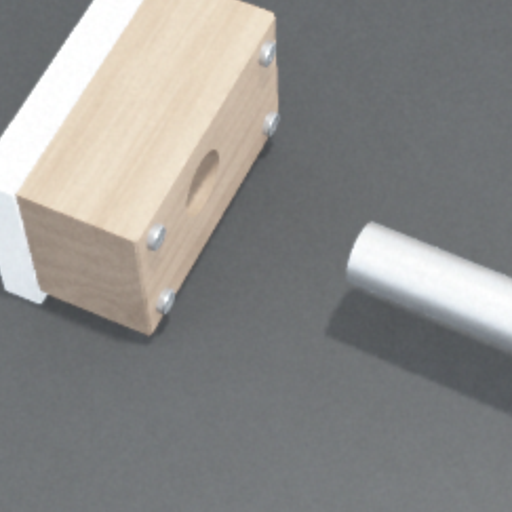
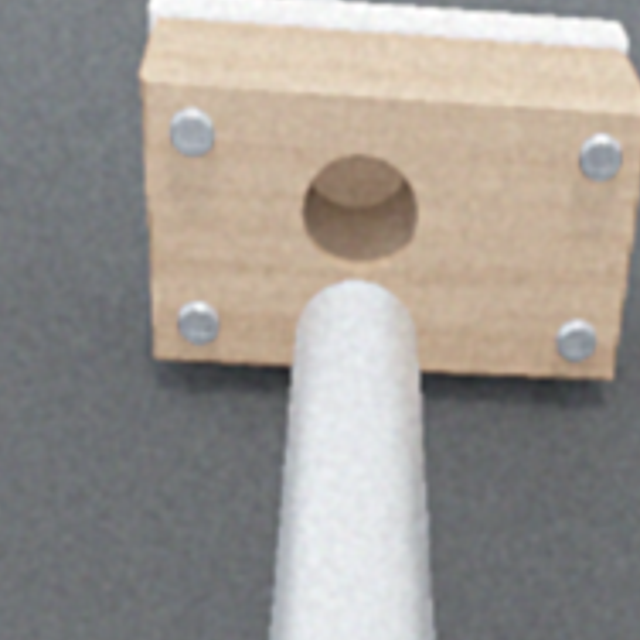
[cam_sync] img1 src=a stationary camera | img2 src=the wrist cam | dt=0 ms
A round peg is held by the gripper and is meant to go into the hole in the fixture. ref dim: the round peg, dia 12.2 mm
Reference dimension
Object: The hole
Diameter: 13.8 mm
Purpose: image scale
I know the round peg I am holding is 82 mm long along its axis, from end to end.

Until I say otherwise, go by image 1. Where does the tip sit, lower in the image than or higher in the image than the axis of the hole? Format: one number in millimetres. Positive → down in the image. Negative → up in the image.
1.3
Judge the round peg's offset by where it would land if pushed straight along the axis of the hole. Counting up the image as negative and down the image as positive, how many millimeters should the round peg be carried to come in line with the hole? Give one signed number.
-1.3 mm
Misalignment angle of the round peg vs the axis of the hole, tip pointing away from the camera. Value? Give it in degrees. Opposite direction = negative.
1
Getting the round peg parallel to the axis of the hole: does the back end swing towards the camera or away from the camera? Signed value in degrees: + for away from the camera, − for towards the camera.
1
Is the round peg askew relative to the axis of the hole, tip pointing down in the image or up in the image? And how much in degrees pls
Up, 1°
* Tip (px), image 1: (360,252)
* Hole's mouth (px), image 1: (202,183)
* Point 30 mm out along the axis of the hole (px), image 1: (345,238)
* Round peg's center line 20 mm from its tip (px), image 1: (457,292)
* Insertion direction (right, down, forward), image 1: [-0.90, -0.37, 0.22]
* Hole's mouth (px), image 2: (360,214)
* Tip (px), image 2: (356,341)
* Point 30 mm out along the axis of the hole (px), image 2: (367,322)
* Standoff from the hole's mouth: 33.7 mm
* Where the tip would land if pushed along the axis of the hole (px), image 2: (349,217)
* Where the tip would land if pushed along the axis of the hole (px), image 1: (199,189)
